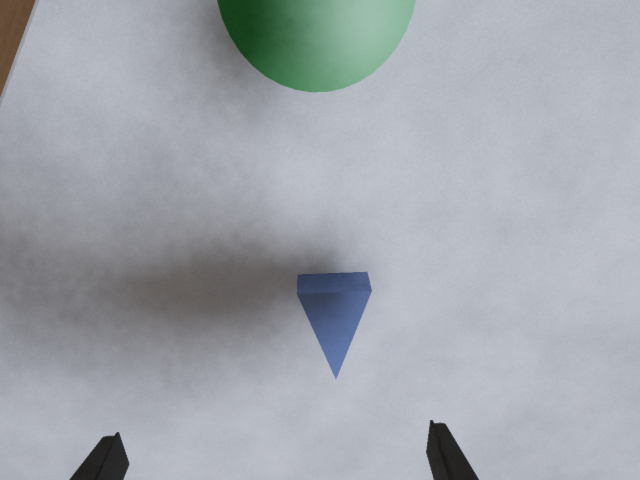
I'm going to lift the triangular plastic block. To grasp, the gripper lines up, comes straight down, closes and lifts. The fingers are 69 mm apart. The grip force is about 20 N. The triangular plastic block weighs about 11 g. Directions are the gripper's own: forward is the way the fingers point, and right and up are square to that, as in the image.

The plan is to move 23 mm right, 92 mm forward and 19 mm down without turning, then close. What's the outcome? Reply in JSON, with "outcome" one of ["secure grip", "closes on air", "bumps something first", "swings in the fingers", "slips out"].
{"outcome": "secure grip"}
